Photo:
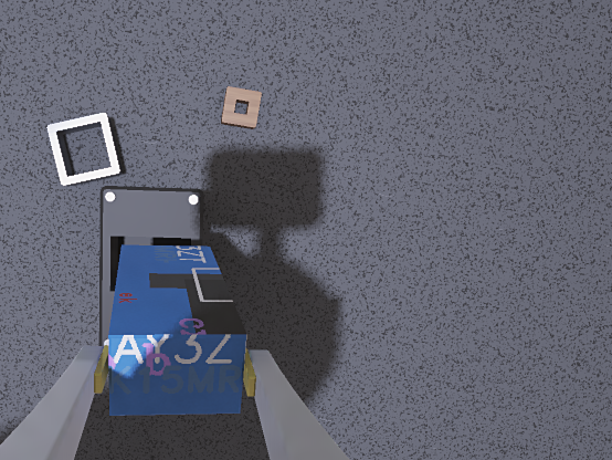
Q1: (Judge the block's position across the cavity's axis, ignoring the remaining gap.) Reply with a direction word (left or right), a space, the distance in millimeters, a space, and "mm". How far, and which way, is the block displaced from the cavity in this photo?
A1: right 8.7 mm
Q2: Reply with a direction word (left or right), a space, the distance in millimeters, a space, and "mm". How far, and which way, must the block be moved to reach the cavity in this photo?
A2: left 8.7 mm
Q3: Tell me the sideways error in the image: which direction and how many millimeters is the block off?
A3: Right, 8.7 mm
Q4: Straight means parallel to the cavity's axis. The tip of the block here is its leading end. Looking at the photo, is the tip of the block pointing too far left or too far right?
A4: It's pointing too far left.
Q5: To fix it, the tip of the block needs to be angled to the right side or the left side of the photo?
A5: It needs to be angled to the right side.
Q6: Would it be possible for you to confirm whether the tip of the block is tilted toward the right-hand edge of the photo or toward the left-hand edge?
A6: It is tilted toward the left-hand edge.
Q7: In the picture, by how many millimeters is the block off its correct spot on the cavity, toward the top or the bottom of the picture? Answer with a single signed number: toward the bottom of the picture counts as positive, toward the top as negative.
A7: -1.3 mm
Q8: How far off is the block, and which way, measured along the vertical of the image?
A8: 1.3 mm toward the top
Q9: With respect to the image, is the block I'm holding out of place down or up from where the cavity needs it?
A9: up
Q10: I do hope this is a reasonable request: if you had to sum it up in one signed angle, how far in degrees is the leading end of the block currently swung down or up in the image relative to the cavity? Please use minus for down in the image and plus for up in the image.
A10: +11°
